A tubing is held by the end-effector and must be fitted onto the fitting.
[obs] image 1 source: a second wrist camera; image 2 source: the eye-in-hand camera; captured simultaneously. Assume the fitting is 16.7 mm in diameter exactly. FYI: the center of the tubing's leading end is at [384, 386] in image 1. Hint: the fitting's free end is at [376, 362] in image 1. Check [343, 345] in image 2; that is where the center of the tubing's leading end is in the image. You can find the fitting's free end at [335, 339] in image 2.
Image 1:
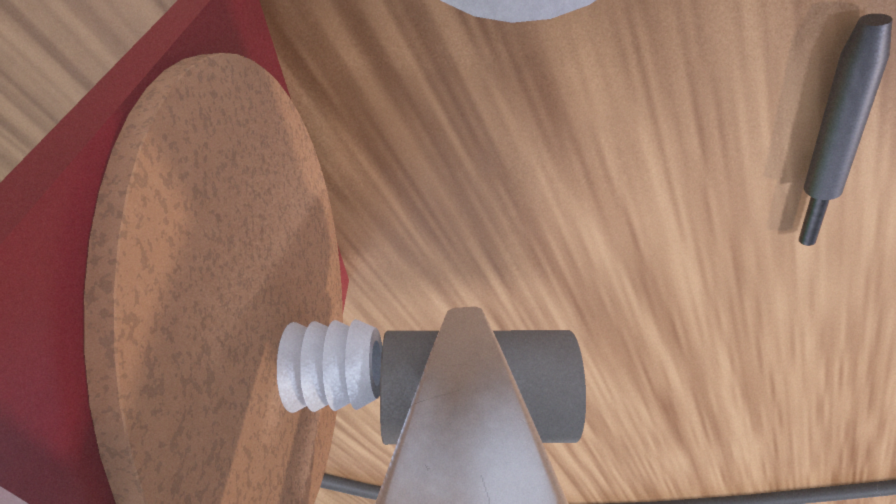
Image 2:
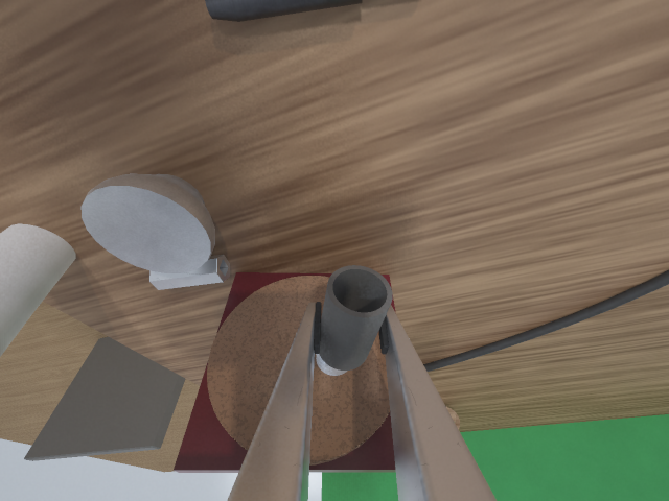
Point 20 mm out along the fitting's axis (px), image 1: [483, 358]
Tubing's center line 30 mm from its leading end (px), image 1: [545, 385]
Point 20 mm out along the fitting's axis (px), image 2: [336, 311]
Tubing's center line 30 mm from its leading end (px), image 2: [357, 298]
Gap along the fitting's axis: 1.3 mm
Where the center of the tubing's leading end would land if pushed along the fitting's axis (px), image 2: [342, 346]
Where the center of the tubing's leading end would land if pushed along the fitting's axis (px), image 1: [377, 386]

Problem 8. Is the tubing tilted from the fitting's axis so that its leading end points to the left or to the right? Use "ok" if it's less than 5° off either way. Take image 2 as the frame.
Left

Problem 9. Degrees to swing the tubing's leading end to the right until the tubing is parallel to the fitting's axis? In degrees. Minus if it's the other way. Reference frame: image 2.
6

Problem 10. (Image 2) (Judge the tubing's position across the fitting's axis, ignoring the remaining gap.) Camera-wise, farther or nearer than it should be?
Nearer

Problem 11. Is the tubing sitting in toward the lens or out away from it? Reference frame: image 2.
in

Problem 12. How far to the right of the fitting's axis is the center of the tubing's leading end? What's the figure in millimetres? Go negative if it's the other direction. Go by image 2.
3.1

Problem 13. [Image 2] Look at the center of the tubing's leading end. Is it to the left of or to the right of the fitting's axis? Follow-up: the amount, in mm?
Right, 3.1 mm

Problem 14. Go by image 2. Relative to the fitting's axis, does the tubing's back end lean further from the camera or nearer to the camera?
Further

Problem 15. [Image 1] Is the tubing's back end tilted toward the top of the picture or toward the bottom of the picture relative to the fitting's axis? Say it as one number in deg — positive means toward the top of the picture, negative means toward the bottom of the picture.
-2

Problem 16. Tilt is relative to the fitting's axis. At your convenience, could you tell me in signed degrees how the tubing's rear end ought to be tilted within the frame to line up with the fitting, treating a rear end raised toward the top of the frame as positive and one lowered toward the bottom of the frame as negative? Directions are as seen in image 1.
+2°
